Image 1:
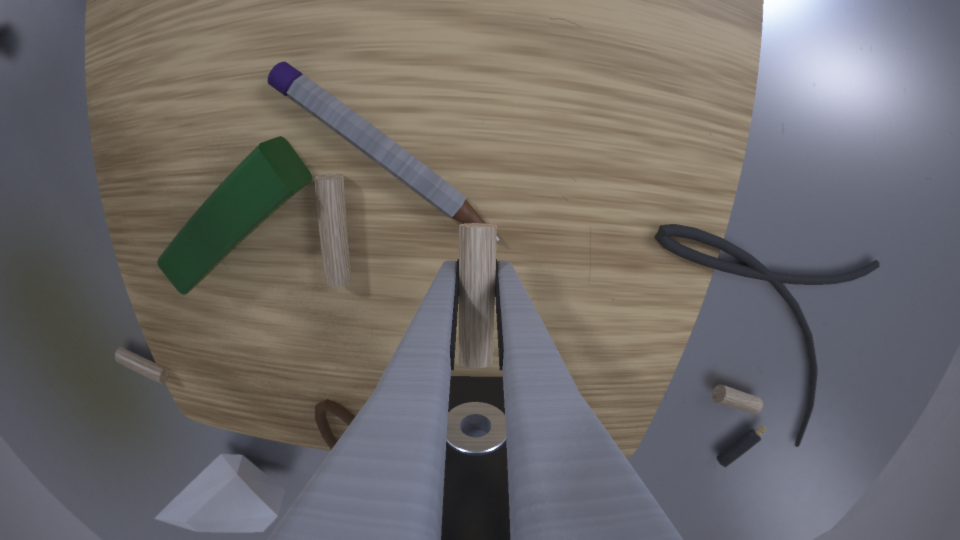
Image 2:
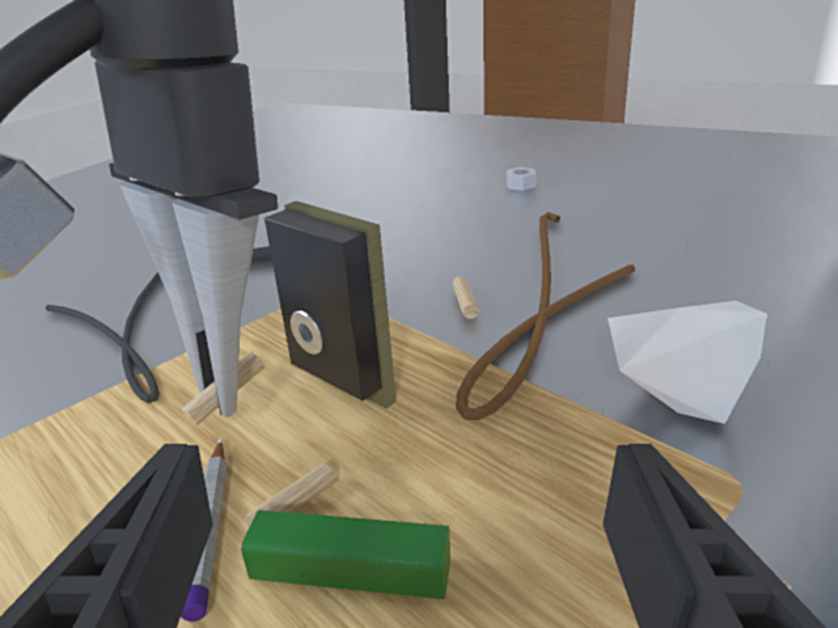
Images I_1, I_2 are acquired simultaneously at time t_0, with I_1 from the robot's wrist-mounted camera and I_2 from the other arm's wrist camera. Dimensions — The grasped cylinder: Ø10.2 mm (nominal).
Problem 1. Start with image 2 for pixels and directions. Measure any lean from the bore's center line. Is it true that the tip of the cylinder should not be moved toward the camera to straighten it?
Yes
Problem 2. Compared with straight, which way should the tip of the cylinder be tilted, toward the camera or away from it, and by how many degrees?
Away from the camera, 9°
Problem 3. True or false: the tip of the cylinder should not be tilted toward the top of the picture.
True
